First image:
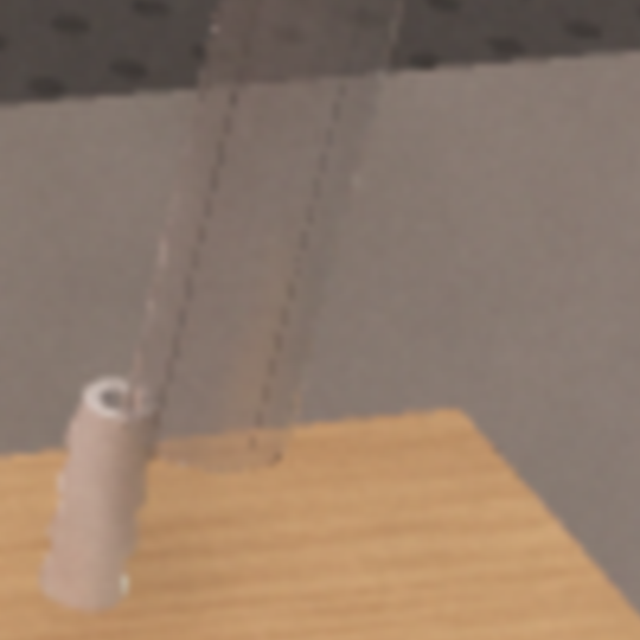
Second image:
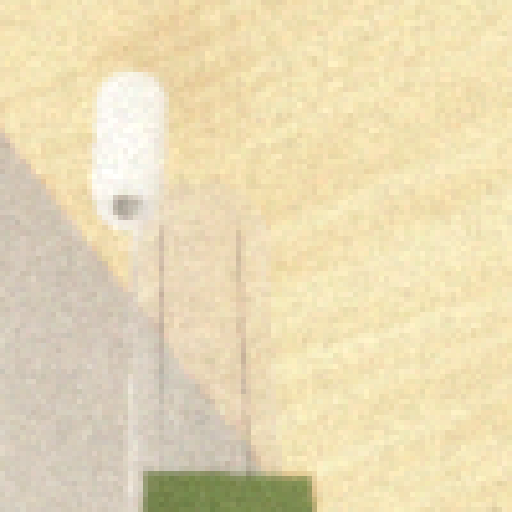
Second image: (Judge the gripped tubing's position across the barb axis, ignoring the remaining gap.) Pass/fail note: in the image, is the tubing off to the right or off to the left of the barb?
Off to the right
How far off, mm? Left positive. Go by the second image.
-5.2 mm
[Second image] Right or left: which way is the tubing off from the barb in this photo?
It's off to the right.
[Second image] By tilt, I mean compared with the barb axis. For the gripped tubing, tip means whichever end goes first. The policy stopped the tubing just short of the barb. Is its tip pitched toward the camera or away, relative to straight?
Its tip is pitched away from the camera.
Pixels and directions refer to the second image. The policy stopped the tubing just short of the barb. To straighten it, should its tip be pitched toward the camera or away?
Its tip should be pitched toward the camera.
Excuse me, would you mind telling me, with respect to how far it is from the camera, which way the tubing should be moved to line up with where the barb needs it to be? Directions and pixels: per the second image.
Nearer the camera
